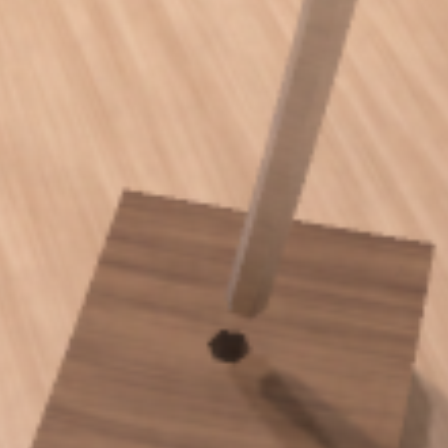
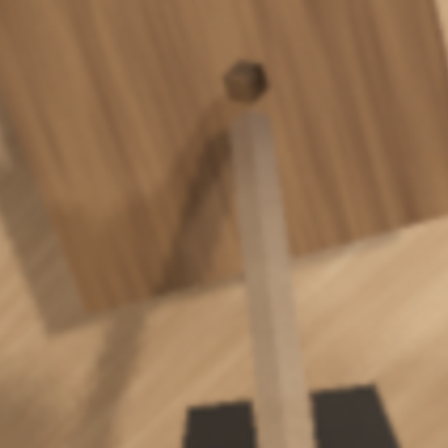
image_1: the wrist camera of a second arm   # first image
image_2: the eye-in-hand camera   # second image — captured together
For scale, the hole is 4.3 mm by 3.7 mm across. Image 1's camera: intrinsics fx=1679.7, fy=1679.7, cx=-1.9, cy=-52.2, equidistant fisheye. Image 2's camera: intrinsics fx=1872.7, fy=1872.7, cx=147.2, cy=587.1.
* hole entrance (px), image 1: [229, 346]
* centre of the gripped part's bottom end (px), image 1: [245, 303]
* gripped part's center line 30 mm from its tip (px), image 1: [308, 80]
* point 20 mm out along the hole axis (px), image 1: [238, 209]
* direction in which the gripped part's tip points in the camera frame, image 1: [-0.06, 0.74, 0.67]
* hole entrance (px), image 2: [245, 82]
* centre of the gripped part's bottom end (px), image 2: [251, 128]
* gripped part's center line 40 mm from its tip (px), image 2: [284, 424]
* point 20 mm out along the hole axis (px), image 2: [252, 179]
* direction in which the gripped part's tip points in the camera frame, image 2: [-0.02, -0.69, 0.72]
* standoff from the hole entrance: 0.7 cm
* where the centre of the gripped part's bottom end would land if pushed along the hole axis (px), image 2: [248, 95]
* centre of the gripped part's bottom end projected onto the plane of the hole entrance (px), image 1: [241, 349]

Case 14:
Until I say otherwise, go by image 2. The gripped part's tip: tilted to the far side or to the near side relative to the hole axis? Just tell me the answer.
near side

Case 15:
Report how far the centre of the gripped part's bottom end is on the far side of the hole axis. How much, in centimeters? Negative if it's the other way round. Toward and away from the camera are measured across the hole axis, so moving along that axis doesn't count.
0.1

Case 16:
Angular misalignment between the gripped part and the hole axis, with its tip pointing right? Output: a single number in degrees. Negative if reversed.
-1.5

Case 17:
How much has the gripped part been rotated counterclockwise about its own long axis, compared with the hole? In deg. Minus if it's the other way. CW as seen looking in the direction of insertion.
-9.6

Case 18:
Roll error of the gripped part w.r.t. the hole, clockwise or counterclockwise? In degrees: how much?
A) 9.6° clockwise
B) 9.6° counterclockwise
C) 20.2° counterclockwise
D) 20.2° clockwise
A
